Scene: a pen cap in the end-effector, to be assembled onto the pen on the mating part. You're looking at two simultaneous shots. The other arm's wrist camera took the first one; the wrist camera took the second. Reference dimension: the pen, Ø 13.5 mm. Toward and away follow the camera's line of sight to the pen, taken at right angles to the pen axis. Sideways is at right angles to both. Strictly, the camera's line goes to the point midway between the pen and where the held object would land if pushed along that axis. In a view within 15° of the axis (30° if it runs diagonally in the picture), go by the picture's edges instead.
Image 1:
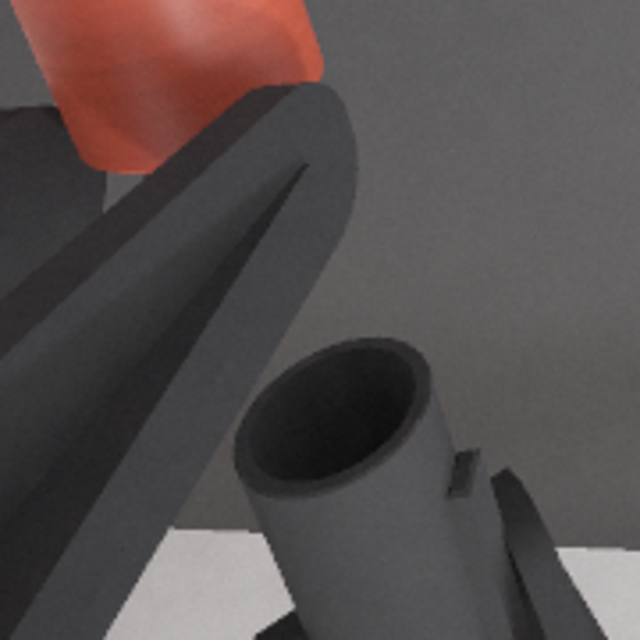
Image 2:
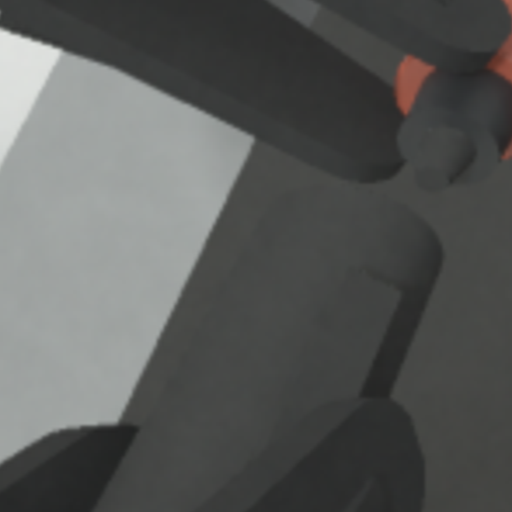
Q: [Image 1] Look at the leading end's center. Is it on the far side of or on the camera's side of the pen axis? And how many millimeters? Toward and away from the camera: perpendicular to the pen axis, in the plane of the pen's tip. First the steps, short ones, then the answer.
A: Image 1: leading end at (334, 411), pen at (261, 242)
Image 2: leading end at (355, 241), pen at (431, 179)
Let g be the gap along the axis, d the offset away from image 1's camera, and s the offset to the right in image 1
s ≈ 0.5 mm
In image 1 it looks 18.2 mm out along the axis: 0.84 g - 0.55 d = 18.2
In image 2 it looks 9.1 mm out along the axis: 0.69 g + 0.52 d - 0.5 s = 9.1
Solving: g = 17.9 mm, d = -5.8 mm
=> 5.8 mm to the camera's side
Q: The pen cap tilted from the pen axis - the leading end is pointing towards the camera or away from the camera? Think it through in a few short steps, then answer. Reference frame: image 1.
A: Leading end at (334, 411)
30 mm back along its center line: (401, 594)
If it were straight, that would be at (414, 614)
The difference has a component of 22.8 px away from the camera
At about 7.17 px/mm, that's 22.8 / 7.17 = 3.2 mm
Its rear end leans asin(3.2 / 30) = 6° that way, so its leading end points towards the camera
=> towards
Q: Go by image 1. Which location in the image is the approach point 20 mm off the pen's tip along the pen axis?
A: (321, 394)
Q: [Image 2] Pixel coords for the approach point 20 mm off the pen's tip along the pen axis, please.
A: (368, 294)
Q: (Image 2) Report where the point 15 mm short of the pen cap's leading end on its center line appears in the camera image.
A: (300, 354)
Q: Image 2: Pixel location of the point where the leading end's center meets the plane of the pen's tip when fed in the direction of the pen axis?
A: (414, 141)
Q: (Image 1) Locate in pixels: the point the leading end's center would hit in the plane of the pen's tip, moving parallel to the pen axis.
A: (280, 271)
